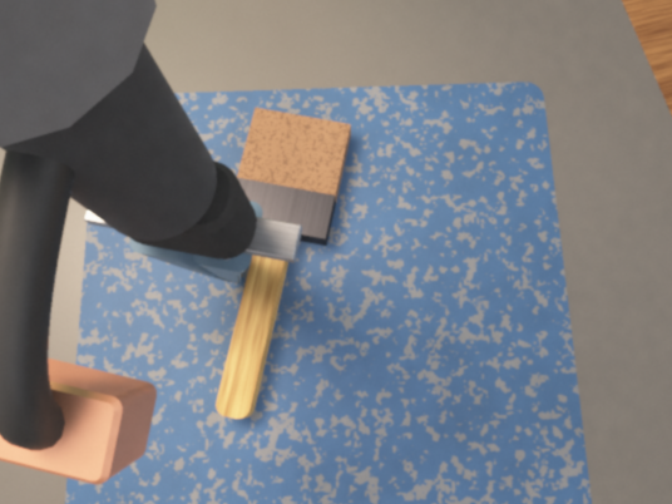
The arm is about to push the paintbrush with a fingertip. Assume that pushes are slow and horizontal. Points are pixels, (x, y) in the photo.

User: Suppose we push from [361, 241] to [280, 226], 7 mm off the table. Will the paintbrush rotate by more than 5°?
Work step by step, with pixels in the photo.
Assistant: In the photo, it goes mostly left.
The center of mass is at [278, 226].
The push's line passes through the center of mass.
Pushing left, through the center of mass, slides it with almost no turn.
Answer: No
